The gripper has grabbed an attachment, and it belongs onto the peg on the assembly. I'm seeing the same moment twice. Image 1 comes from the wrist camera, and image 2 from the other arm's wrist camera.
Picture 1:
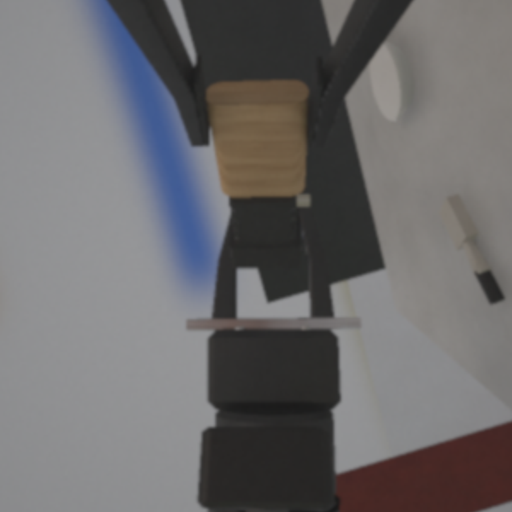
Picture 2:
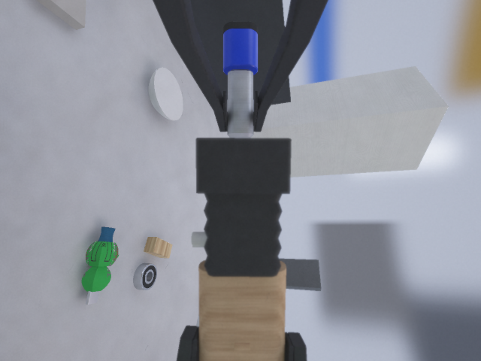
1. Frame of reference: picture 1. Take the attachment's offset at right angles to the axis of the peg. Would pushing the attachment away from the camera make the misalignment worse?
No
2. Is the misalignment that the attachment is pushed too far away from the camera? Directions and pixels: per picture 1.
No
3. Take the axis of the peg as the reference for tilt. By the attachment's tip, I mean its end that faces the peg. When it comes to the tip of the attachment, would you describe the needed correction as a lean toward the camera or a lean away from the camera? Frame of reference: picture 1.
Away
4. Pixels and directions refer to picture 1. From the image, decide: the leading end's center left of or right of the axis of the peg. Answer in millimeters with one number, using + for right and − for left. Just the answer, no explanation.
-5.4
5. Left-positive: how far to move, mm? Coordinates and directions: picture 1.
-5.4 mm
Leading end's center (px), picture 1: (266, 249)
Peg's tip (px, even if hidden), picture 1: (270, 137)
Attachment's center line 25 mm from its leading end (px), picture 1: (264, 215)
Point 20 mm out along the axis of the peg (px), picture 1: (268, 112)
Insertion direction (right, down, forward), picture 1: [0.06, 0.47, 0.88]
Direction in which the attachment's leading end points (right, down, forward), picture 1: [0.05, 0.56, 0.83]
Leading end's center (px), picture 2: (243, 141)
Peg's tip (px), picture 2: (240, 137)
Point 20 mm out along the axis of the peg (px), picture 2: (240, 166)
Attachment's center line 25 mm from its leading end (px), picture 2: (242, 213)
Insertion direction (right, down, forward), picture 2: [0.00, -1.00, 0.03]
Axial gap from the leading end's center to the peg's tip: 19.0 mm
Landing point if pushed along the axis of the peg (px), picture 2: (243, 86)
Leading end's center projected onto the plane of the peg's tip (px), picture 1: (268, 267)
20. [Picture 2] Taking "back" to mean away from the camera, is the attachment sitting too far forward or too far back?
too far forward
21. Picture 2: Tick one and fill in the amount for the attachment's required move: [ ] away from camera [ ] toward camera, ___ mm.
Away from camera, 78.7 mm
